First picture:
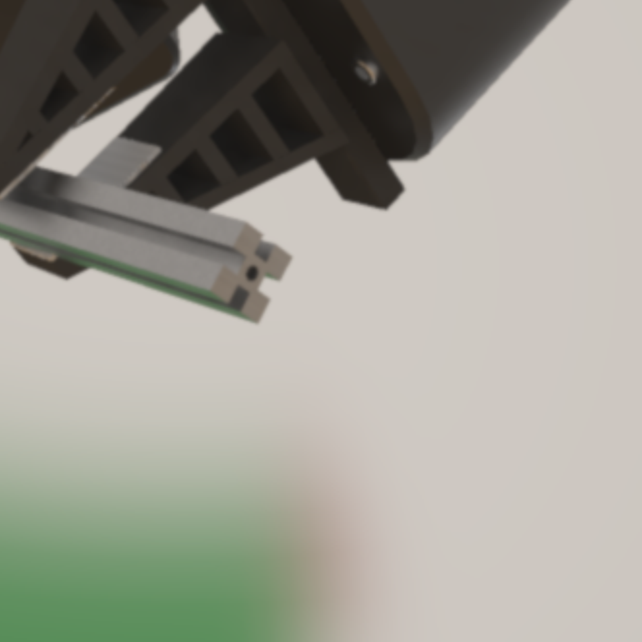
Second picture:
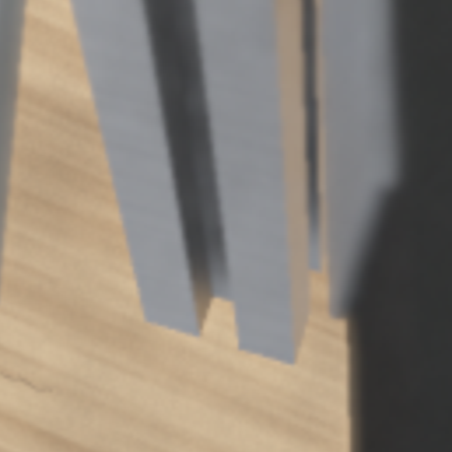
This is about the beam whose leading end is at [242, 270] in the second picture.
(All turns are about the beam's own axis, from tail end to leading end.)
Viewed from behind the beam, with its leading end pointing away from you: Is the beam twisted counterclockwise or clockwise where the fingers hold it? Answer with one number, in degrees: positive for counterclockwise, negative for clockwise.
-17

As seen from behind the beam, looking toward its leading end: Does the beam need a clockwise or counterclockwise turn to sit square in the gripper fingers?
Counterclockwise
